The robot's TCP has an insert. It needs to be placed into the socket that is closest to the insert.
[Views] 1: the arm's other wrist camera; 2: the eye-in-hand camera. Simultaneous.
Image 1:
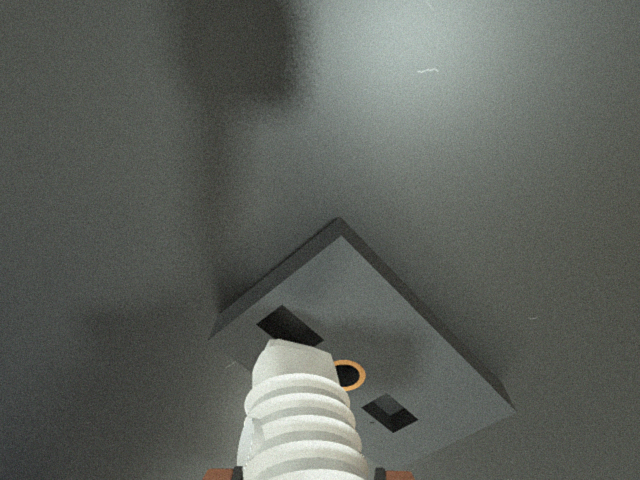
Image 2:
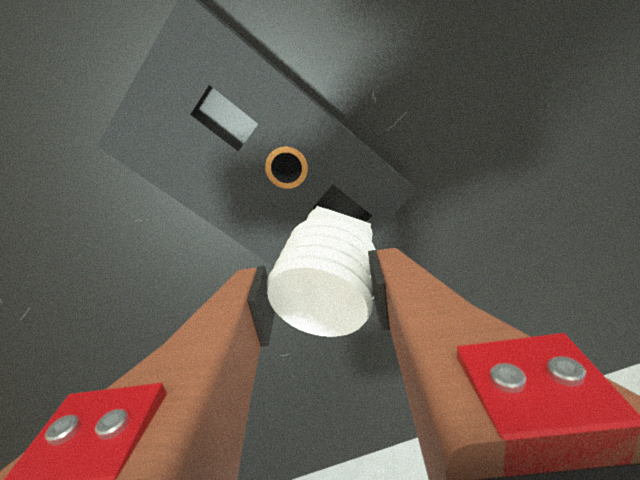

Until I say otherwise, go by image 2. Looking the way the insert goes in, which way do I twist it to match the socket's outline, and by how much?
Clockwise, 23.3°
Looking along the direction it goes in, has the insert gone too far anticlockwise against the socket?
Yes
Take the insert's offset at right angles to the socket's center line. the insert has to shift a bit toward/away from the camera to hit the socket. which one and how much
toward, 1.1 mm
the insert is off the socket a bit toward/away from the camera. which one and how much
away, 1.1 mm
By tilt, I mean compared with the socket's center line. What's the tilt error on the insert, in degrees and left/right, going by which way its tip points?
10.4° right
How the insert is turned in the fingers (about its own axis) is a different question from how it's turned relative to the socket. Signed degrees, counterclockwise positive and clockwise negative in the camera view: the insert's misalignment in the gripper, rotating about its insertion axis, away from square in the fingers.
-24.9°
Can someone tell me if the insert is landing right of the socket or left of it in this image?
It's landing left of it.
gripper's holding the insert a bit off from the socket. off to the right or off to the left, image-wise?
to the left
